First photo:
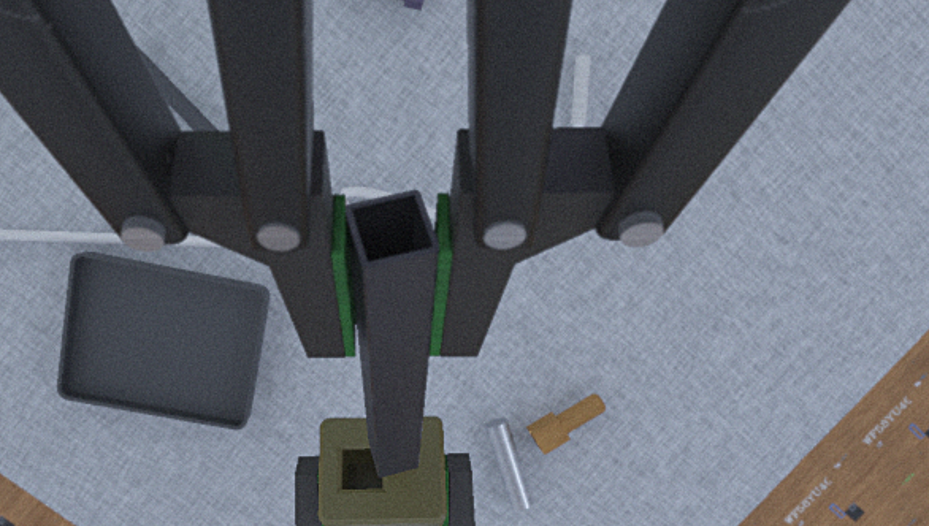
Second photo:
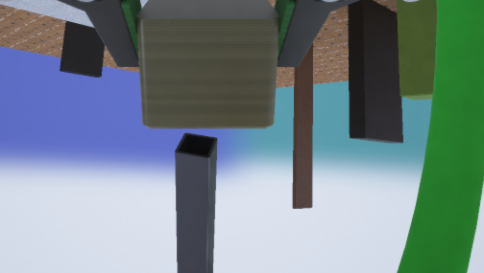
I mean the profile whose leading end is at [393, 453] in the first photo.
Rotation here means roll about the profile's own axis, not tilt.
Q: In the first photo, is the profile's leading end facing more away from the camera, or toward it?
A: away

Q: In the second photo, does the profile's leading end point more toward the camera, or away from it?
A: toward

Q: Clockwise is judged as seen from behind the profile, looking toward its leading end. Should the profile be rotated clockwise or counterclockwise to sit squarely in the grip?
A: clockwise

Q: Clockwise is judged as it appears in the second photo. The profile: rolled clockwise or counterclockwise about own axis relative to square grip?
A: clockwise
